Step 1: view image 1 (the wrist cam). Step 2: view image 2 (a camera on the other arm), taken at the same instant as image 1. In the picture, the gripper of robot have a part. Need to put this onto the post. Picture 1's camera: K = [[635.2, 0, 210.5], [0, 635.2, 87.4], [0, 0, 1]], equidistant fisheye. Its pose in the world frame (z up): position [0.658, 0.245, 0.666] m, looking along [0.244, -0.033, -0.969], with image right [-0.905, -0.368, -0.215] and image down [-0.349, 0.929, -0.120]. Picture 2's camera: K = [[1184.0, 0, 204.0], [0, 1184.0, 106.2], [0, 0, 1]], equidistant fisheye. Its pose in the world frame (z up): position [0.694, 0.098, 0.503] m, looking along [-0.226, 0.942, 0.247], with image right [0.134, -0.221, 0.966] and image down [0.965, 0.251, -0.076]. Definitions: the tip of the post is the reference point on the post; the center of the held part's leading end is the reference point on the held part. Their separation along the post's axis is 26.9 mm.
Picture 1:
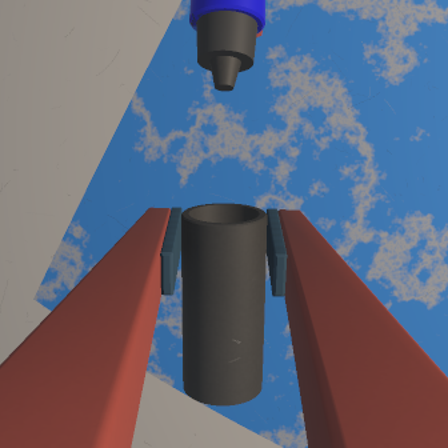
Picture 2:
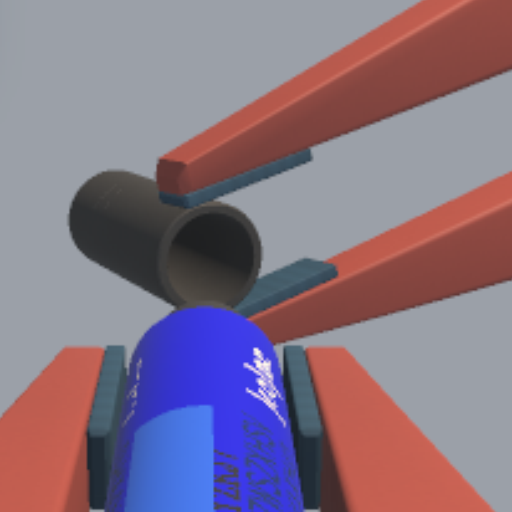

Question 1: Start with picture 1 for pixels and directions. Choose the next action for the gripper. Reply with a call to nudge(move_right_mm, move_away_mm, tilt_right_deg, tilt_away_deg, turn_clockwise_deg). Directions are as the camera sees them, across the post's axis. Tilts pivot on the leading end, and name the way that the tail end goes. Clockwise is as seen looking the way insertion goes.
nudge(-1.2, 1.3, -2, -25, 0)
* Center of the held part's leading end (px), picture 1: (224, 213)
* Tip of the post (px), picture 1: (224, 87)
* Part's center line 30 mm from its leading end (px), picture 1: (223, 349)
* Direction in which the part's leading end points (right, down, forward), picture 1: [0.00, -1.00, -0.07]
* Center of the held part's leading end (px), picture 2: (211, 260)
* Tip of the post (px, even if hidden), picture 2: (204, 332)
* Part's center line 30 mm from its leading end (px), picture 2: (133, 226)
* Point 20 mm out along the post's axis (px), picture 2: (204, 284)
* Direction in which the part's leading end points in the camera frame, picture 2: [0.43, 0.07, -0.90]
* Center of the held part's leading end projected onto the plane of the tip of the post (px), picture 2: (212, 321)
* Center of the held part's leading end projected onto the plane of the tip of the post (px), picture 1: (229, 85)
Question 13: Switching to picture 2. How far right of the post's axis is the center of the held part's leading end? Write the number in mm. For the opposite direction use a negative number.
+1.0
